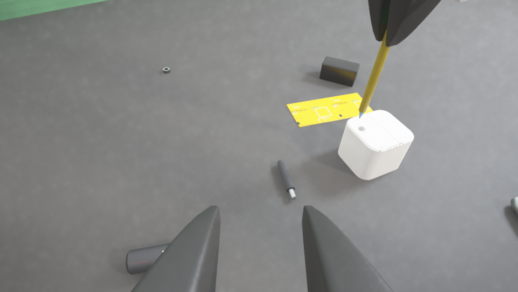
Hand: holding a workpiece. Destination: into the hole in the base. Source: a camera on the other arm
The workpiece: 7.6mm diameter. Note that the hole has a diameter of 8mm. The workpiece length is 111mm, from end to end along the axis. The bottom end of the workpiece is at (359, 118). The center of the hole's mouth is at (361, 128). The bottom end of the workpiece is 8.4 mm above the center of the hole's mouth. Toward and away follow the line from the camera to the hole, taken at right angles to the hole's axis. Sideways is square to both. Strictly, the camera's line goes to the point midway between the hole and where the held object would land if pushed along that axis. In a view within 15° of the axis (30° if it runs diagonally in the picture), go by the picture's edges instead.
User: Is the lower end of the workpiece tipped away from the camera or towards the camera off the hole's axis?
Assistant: away
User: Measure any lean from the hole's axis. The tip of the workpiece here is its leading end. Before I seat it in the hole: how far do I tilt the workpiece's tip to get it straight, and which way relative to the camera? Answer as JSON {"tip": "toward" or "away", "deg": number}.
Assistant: {"tip": "toward", "deg": 4}
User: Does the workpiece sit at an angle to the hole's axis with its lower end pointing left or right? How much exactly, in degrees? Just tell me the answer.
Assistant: left, 1 degree
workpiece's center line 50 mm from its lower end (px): (373, 78)
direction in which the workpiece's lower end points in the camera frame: [-0.01, 0.65, 0.76]
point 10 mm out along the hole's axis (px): (364, 121)
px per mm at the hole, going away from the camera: 0.6
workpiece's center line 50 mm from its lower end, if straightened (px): (373, 76)
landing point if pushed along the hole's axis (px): (357, 124)
